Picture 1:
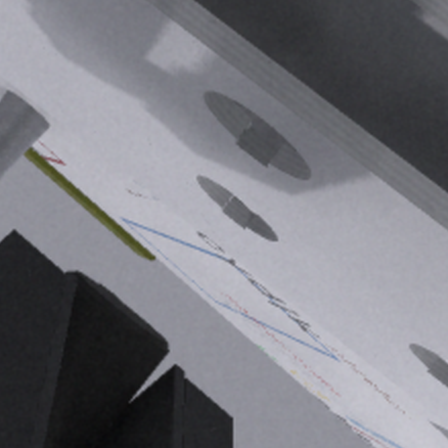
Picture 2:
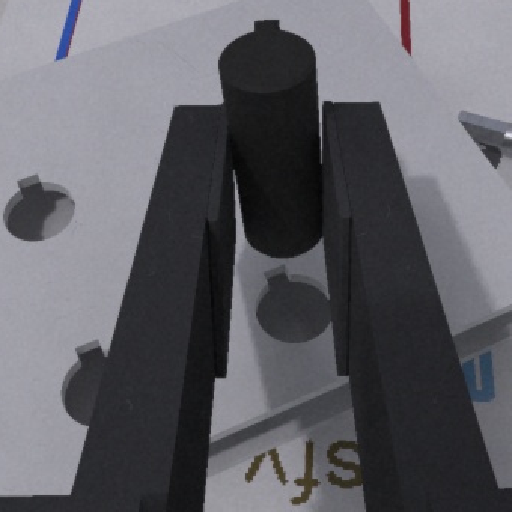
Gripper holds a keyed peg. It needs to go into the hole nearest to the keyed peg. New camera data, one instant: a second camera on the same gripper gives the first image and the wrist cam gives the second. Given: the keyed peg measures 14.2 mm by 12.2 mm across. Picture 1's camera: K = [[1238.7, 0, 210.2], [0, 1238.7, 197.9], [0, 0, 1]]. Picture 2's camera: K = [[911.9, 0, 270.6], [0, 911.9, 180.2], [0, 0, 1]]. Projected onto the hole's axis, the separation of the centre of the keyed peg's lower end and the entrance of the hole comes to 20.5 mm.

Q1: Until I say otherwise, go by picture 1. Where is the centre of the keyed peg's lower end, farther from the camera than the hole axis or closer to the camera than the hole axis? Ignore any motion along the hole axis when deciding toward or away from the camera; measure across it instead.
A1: farther
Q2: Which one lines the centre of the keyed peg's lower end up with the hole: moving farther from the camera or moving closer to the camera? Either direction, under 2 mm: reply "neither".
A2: closer
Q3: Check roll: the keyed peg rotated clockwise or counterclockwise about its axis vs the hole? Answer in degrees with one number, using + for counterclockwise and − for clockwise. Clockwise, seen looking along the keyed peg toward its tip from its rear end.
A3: -23
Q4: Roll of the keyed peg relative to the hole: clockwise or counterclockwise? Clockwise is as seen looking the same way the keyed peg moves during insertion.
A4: clockwise
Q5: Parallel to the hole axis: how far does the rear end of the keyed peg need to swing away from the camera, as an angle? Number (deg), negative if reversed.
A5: -7
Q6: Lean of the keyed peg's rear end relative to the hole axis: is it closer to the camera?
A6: no
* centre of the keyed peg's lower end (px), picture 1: [122, 307]
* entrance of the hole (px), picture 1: [256, 136]
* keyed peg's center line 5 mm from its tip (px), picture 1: [89, 348]
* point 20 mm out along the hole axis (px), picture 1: [125, 299]
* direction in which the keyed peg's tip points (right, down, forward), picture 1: [0.62, -0.78, 0.05]
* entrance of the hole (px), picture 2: [294, 307]
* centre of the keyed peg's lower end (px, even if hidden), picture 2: [284, 228]
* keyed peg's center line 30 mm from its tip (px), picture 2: [268, 76]
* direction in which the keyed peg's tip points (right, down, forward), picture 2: [0.08, 0.68, 0.73]
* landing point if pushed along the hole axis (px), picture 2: [287, 295]
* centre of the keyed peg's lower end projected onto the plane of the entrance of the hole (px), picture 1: [255, 142]
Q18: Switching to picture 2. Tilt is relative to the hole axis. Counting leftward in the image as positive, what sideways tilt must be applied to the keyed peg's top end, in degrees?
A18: -2°
